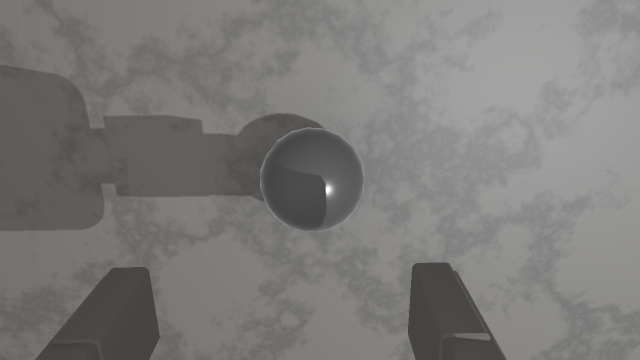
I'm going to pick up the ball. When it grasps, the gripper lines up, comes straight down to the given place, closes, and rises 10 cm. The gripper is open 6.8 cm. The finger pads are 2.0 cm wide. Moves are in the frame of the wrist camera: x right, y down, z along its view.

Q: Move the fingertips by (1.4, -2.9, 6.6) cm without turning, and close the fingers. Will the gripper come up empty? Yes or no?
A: No

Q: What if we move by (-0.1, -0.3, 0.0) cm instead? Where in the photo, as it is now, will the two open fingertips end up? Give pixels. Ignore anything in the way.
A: (152, 291) and (407, 287)
